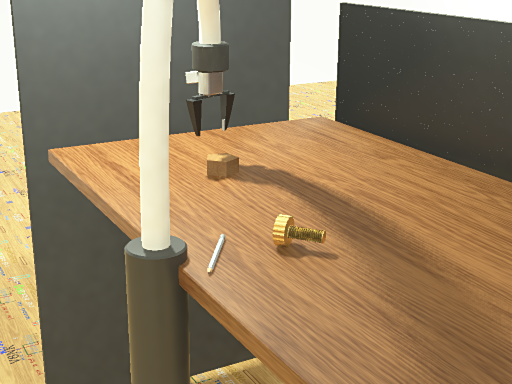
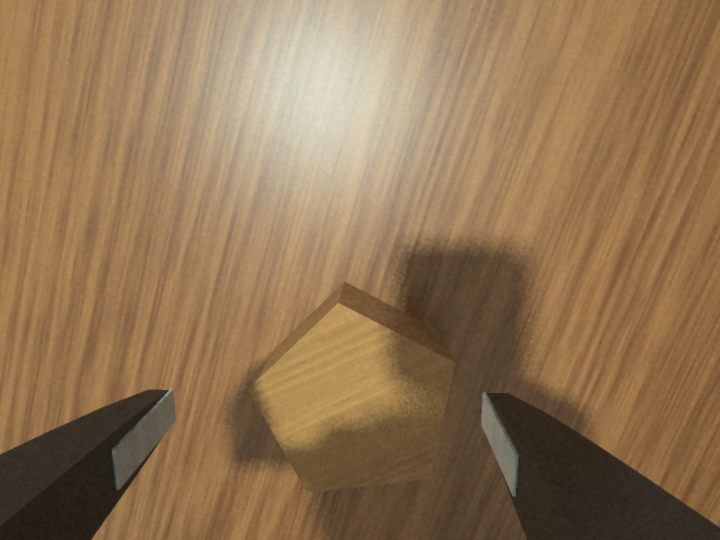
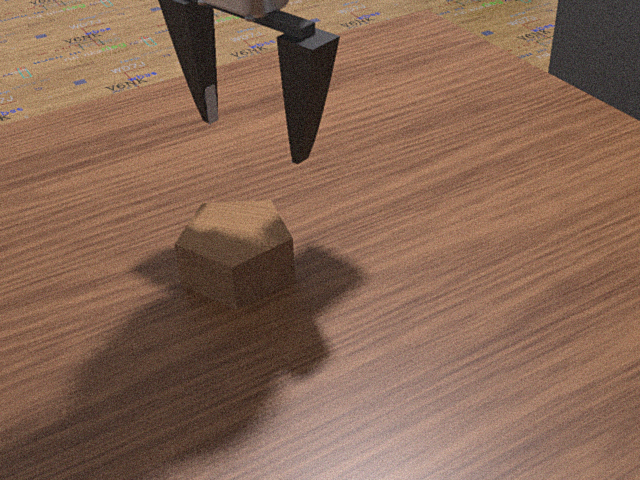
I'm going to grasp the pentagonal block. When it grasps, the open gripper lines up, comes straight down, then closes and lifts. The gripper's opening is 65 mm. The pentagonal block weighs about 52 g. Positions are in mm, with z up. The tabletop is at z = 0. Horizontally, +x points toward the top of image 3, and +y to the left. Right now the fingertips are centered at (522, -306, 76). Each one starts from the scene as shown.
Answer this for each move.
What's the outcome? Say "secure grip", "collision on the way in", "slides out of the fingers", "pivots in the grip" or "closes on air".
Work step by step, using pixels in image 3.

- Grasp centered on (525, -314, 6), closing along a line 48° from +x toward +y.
Open fingertips: (238, 216) and (314, 257)
Their height above the table: 6 mm
Way in: clear.
The fingers overlap it by 24 mm from their tips.
They meet a corner or a slope.
That's too steep for friction to hold.
Answer: slides out of the fingers

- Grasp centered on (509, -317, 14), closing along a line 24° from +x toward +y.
Open fingertips: (260, 213) and (300, 273)
Their height above the table: 14 mm
Way in: clear.
The fingers overlap it by 16 mm from their tips.
Width at the pads: 44 mm
Once gripped, the pads press on it about 20° from head-on.
Weight: about 52 g
Center of mass: (236, 250), 27 mm horizontally from the middle of where it's gripped
The pads can hold that.
Answer: secure grip
